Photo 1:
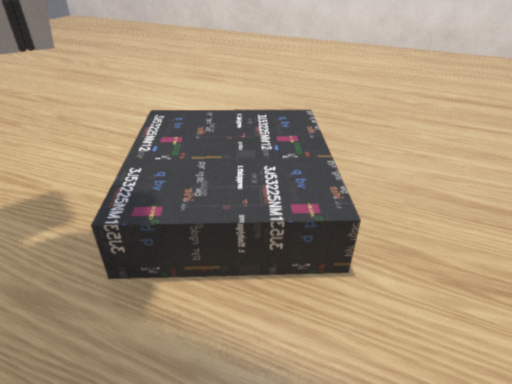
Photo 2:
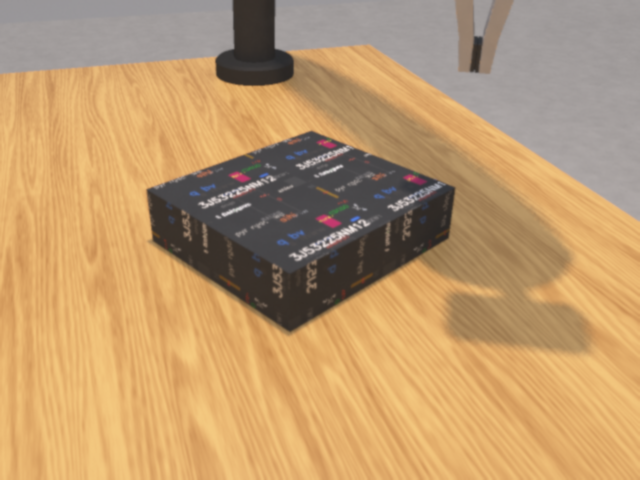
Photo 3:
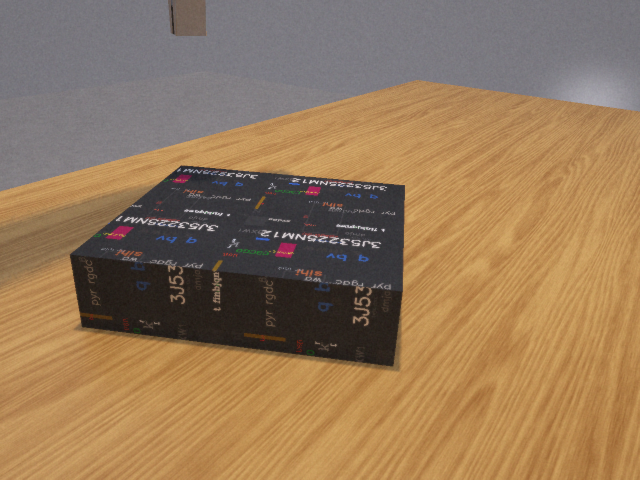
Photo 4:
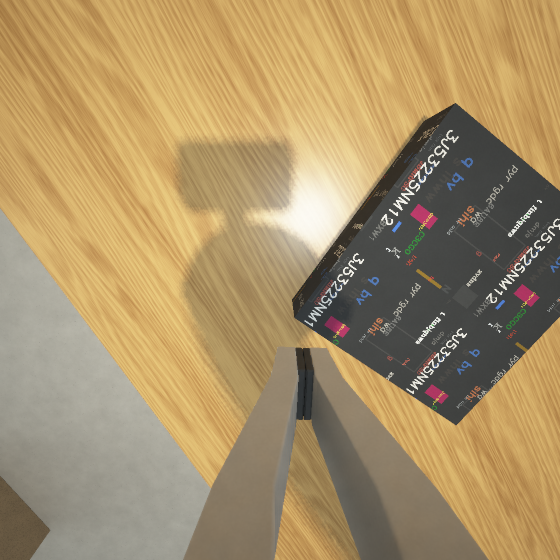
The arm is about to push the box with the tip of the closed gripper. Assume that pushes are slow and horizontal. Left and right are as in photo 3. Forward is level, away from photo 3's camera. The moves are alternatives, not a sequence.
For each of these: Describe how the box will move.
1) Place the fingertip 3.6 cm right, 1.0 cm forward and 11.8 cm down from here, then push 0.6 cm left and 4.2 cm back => It slides, and turns counterclockwise by about 10° (seen from above).
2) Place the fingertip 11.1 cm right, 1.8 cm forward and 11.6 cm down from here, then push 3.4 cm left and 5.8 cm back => It slides along with almost no turn.
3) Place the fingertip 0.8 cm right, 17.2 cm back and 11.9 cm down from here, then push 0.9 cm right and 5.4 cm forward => It slides, and turns clockwise by about 15° (seen from above).
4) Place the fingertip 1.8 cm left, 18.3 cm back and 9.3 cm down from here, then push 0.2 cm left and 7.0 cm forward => It slides, and turns clockwise by about 20° (seen from above).
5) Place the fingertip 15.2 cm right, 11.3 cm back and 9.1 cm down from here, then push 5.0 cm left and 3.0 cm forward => It slides, and turns counterclockwise by about 10° (seen from above).
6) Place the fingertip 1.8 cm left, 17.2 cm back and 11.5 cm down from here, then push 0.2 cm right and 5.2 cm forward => It slides, and turns clockwise by about 15° (seen from above).
